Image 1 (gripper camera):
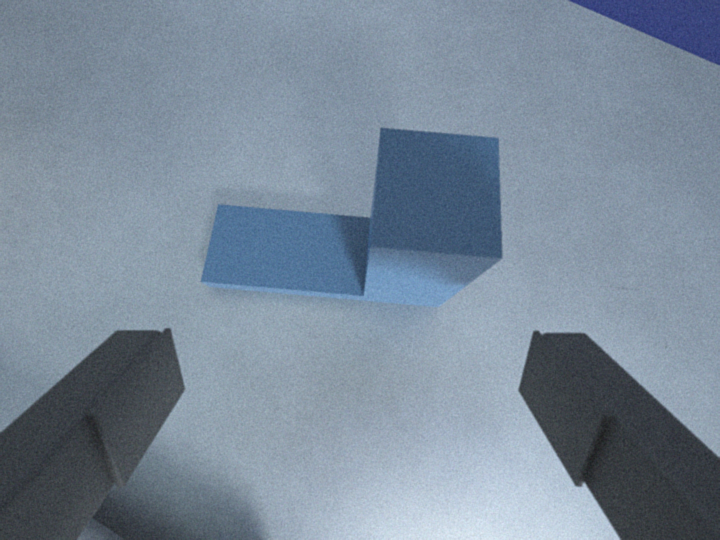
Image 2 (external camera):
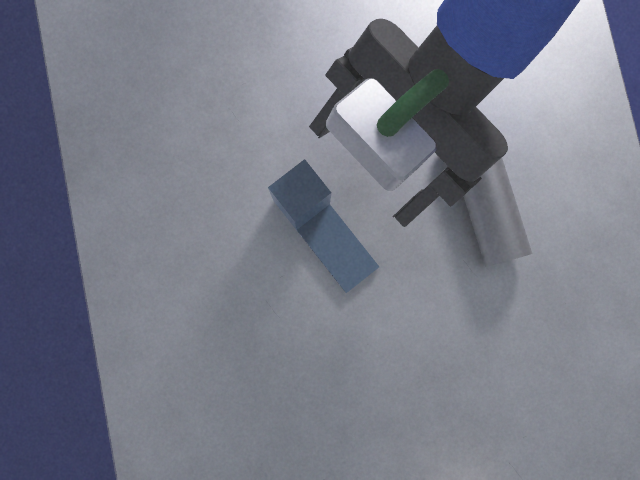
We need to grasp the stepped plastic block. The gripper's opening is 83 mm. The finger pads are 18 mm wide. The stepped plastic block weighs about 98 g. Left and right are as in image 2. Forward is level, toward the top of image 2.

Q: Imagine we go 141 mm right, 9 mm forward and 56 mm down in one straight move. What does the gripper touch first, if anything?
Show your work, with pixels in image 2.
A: Path of the gripper's tip: [361, 173] to [518, 175]
Height above the table: 66 mm to 11 mm
After 70 mm, a finger hits the solid steel rod at [487, 215].
Answer: The solid steel rod
